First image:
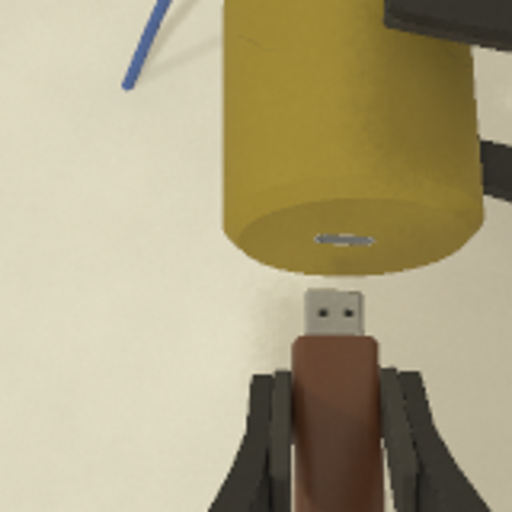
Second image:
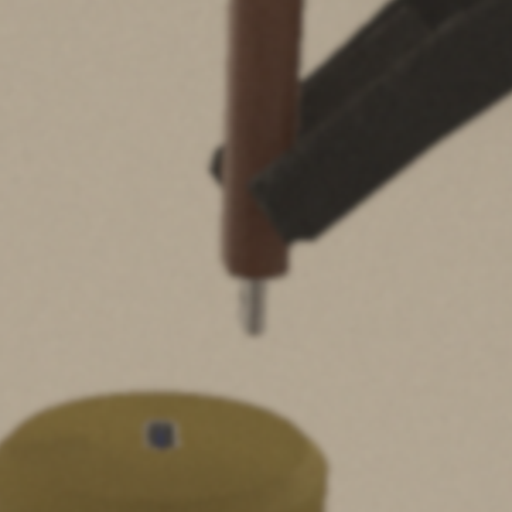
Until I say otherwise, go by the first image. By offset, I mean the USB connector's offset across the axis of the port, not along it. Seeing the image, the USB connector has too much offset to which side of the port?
The left
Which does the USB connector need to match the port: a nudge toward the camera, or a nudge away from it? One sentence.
It needs a nudge away from the camera.
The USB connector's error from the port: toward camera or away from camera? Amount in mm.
Toward camera, 11.4 mm.
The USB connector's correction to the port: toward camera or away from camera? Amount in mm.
Away from camera, 11.4 mm.
